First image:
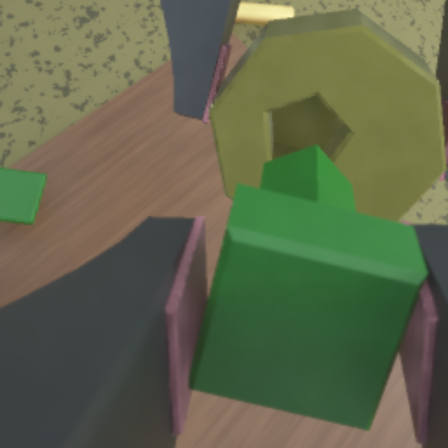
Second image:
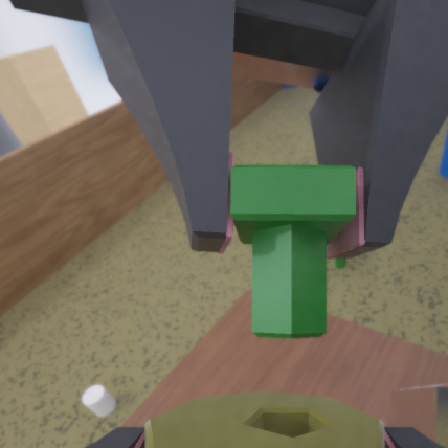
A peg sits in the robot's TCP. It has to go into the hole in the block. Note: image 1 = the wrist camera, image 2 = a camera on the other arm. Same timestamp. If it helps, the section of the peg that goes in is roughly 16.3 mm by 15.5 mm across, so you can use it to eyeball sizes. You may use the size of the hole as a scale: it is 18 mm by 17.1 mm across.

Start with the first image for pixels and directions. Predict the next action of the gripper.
It's lined up and straight, so slide it straight in.
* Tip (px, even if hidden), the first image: (304, 183)
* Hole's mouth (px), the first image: (304, 136)
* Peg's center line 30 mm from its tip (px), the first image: (302, 312)
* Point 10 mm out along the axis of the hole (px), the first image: (304, 159)
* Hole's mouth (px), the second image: (288, 419)
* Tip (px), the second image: (288, 336)
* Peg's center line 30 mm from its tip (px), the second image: (288, 205)
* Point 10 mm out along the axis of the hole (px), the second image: (288, 374)
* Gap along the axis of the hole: 18.5 mm
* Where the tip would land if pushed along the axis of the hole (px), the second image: (288, 419)
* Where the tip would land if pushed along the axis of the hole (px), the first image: (304, 136)
